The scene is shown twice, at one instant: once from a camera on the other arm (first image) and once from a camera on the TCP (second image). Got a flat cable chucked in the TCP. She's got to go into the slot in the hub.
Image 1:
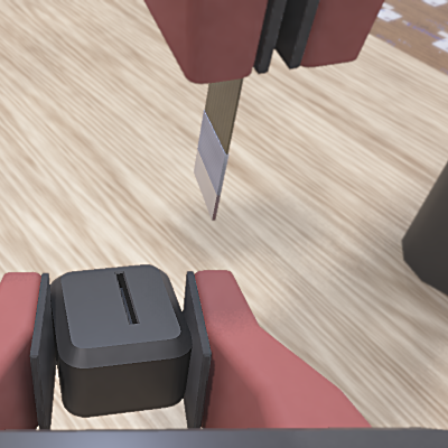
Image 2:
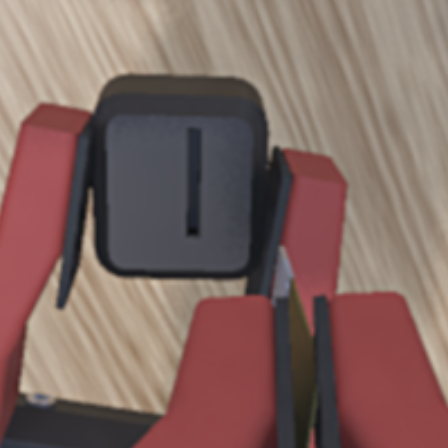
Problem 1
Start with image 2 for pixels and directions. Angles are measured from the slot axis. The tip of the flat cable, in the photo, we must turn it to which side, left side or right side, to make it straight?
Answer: right
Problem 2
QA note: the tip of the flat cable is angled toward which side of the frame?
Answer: Left
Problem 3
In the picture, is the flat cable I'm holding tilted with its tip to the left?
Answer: Yes
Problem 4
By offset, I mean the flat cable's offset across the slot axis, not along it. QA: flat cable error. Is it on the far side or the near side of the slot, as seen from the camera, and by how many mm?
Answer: Far side, 8 mm
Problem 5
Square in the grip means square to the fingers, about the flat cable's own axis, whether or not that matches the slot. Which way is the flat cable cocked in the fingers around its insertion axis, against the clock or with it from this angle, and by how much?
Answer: With the clock, 9°
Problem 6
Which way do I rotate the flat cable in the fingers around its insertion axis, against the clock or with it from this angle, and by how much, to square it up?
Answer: Against the clock, 9°
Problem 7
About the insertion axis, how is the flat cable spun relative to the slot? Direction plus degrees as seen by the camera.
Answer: CW 5°
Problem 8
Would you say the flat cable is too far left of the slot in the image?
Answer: No
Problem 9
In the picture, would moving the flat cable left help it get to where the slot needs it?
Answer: Yes
